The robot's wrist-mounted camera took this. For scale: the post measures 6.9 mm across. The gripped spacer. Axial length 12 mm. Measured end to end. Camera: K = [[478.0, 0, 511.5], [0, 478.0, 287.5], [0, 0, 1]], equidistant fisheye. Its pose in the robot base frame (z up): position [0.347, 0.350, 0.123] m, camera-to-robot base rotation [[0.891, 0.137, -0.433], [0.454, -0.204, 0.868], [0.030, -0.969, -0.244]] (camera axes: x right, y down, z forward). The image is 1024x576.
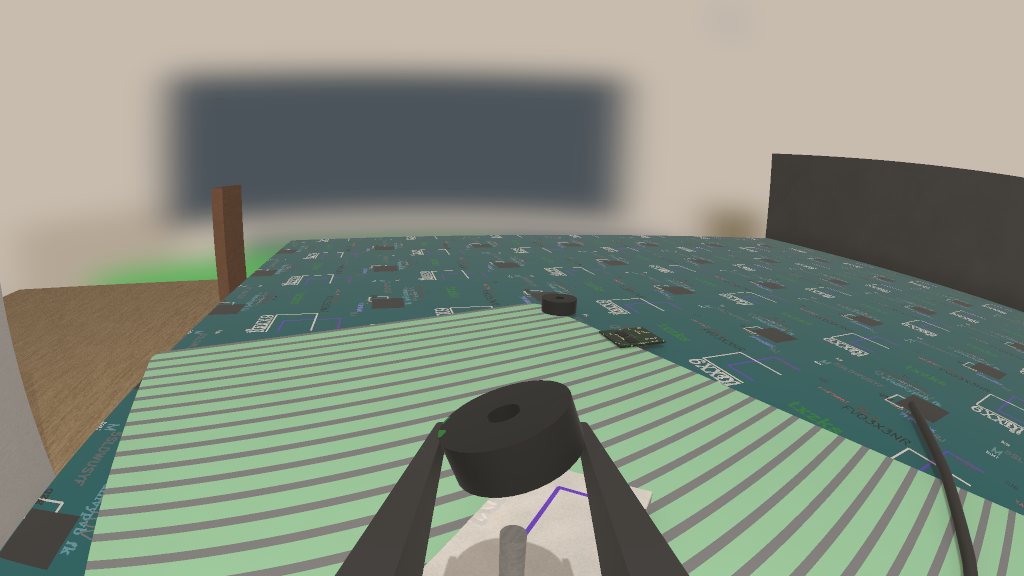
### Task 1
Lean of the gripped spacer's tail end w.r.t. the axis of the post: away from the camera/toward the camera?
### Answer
away
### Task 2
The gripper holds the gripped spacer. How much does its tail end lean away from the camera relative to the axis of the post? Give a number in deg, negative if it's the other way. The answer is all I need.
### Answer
2
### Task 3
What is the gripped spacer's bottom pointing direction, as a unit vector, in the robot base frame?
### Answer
[0.33, 0.11, -0.94]
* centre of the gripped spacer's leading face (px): [520, 456]
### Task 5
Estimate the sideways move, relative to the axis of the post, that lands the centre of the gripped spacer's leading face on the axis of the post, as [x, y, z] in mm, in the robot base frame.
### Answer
[0.6, -3.1, 0.0]
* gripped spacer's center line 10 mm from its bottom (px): [506, 420]
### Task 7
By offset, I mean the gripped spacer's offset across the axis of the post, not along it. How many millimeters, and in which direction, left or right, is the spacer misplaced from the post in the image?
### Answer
0.7 mm, right
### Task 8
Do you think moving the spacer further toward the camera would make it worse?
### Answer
No
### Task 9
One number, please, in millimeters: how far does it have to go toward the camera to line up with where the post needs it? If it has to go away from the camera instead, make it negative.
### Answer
+3.0 mm
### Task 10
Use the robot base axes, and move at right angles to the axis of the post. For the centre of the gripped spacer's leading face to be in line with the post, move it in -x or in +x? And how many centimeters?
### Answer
+x, 0.06 cm
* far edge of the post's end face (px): [513, 524]
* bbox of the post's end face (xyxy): [499, 524, 527, 542]
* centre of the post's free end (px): [513, 533]
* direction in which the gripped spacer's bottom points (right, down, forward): [0.31, 0.93, 0.18]
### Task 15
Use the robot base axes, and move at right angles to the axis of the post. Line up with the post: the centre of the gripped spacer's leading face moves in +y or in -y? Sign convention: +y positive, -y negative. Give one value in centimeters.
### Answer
-0.31
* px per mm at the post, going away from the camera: 2.6
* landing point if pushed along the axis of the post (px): [516, 526]
